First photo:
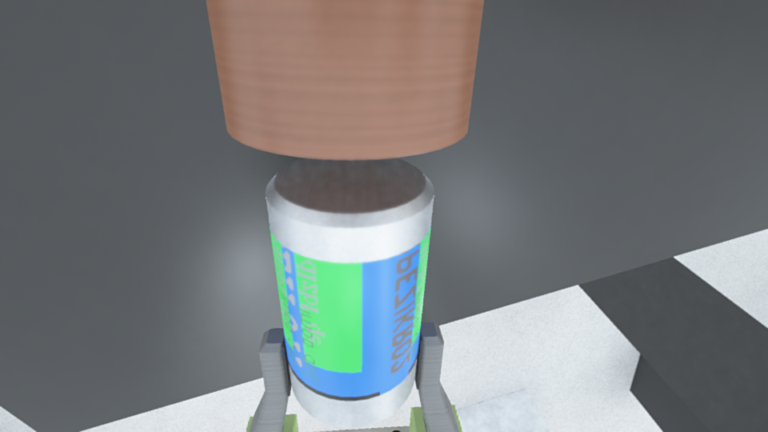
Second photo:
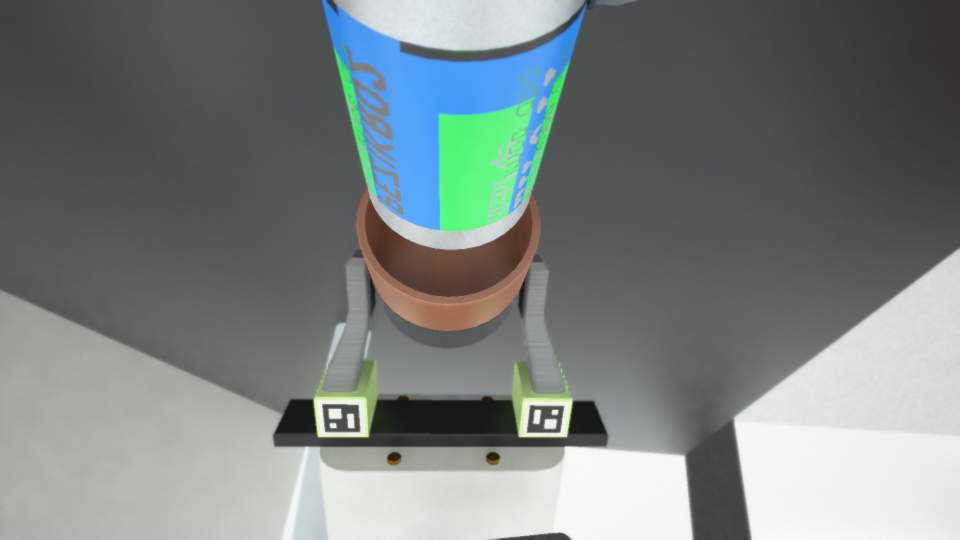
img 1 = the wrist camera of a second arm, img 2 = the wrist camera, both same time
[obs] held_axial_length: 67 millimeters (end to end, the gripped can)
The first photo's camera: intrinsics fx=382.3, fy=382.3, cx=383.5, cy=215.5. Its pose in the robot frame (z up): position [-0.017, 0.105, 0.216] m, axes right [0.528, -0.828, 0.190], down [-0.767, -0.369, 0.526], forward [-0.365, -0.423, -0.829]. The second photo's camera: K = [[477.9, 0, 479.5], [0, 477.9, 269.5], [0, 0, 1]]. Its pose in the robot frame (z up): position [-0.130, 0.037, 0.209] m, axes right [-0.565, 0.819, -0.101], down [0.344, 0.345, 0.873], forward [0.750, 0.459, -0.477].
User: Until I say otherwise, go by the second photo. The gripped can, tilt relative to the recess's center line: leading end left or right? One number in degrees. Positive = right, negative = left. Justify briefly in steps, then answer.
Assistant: Leading end at (450, 182)
30 mm back along its center line: (452, 85)
If it were straight, that would be at (452, 90)
The difference has a component of 0.2 px right
At about 5.46 px/mm, that's 0.2 / 5.46 = 0.0 mm
Its back end leans asin(0.0 / 30) = 0° that way
Final answer: 0
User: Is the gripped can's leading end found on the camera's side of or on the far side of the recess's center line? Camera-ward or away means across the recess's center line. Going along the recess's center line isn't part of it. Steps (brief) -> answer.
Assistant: The second photo: leading end at (450, 182), recess at (449, 218)
The first photo: leading end at (351, 177), recess at (350, 123)
Let g be the gap along the axis, d the offset away from the second photo's camera, and s the offset to the right in the second photo
s ≈ 0.0 mm
In the second photo it looks 8.5 mm out along the axis: 0.49 g + 0.87 d = 8.5
In the first photo it looks 12.2 mm out along the axis: 0.97 g - 0.23 d = 12.2
Solving: g = 13.1 mm, d = 2.4 mm
Final answer: far side
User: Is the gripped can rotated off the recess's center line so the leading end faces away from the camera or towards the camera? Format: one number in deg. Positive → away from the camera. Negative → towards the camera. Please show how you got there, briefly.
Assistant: If it were straight, the gripped can would be seen about 33° from end-on
It's seen about 36° from end-on
Its back end leans 36 - 33 = 3° away from the camera, so its leading end points towards the camera
Final answer: -3
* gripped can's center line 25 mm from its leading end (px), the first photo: (352, 264)
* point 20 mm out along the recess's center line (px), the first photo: (351, 208)
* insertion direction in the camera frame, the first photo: [0.03, -0.89, -0.45]
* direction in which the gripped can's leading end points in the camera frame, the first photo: [0.03, -0.87, -0.49]
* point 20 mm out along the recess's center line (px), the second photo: (450, 174)
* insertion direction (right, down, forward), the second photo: [-0.07, 0.39, 0.92]
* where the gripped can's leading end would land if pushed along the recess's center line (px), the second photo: (449, 210)
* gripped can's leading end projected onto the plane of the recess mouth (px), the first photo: (350, 120)
